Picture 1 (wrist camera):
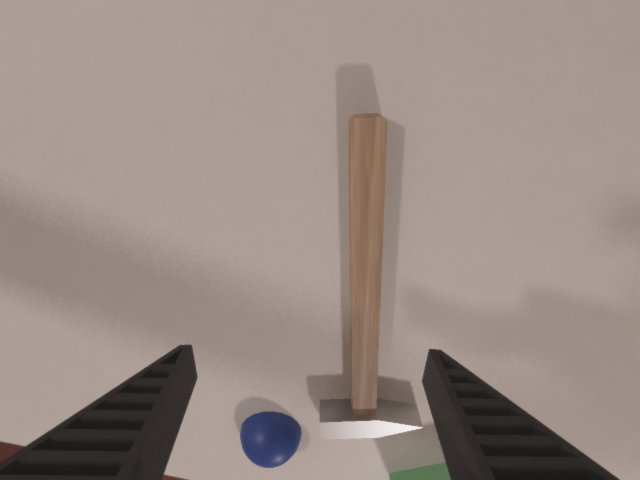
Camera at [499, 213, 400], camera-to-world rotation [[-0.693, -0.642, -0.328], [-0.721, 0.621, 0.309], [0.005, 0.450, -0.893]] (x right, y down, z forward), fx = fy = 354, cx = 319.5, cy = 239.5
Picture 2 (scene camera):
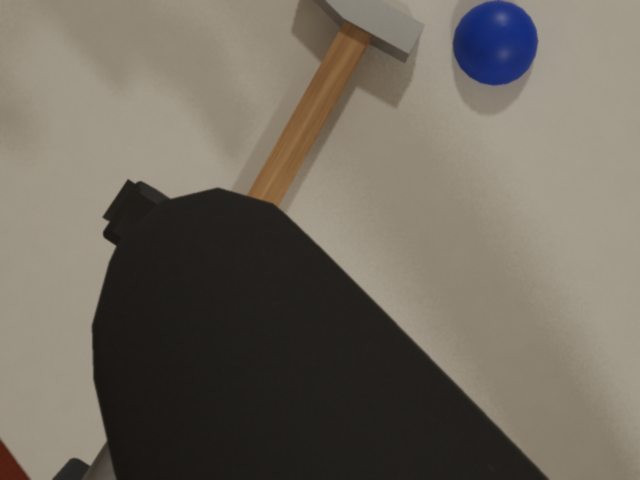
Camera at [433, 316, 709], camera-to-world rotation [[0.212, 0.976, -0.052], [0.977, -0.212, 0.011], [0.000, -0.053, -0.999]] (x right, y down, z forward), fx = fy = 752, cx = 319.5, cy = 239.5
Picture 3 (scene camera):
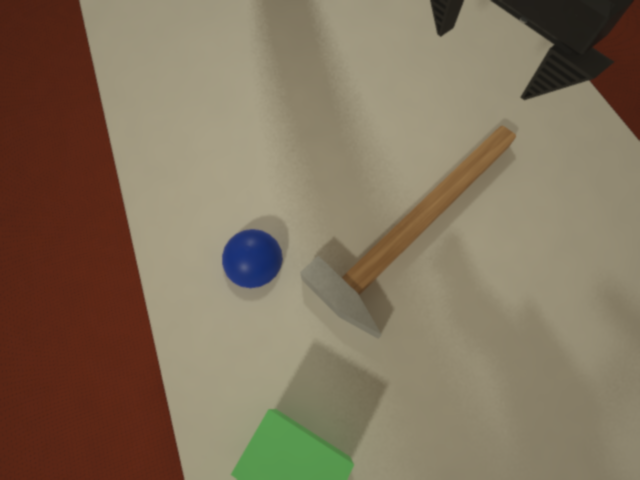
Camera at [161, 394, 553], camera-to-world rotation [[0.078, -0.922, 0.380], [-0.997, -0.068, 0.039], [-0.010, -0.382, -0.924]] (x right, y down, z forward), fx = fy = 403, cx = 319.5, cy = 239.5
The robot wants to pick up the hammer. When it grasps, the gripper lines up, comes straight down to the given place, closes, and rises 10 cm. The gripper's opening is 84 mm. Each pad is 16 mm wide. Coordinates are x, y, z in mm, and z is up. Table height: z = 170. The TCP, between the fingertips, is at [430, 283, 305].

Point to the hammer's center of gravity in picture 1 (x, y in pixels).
[360, 401]
